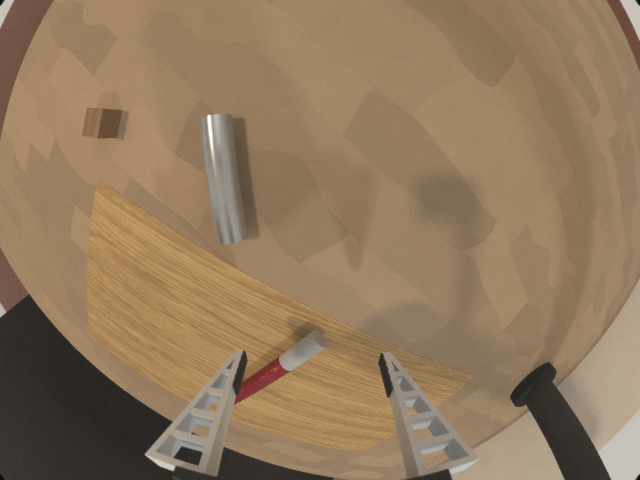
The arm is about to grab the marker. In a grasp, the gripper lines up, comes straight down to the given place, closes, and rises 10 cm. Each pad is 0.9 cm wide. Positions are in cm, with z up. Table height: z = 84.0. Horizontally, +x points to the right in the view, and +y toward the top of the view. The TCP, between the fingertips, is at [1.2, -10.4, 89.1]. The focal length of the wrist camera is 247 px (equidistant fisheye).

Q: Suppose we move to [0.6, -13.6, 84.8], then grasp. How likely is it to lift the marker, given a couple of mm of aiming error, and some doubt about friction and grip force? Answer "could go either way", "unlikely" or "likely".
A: could go either way

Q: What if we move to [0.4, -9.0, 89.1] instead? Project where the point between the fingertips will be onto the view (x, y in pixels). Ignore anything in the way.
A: [297, 342]

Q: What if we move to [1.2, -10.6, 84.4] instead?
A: [313, 313]

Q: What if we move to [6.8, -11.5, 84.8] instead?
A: [387, 323]

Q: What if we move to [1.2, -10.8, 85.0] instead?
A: [313, 320]

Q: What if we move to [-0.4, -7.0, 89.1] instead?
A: [278, 313]
